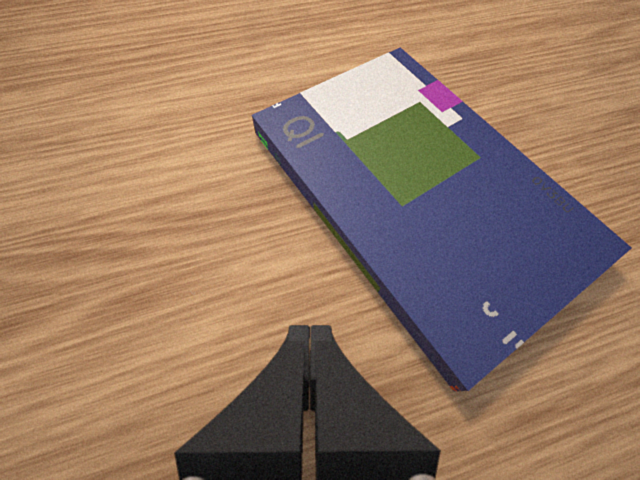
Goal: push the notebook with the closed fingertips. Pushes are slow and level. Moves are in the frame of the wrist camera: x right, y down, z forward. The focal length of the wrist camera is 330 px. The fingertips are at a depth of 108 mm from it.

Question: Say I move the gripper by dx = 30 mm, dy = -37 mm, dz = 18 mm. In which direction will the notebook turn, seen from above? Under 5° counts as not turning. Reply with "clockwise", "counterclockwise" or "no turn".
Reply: no turn

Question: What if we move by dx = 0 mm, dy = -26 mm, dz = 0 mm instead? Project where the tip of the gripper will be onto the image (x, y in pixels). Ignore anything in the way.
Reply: (310, 261)

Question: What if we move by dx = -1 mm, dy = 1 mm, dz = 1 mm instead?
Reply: (306, 341)

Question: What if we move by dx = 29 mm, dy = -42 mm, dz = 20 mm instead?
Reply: (386, 216)

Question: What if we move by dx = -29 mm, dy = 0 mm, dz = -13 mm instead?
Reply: (210, 352)

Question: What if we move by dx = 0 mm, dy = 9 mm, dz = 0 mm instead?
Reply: (310, 366)

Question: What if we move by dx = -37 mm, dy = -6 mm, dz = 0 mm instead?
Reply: (197, 320)
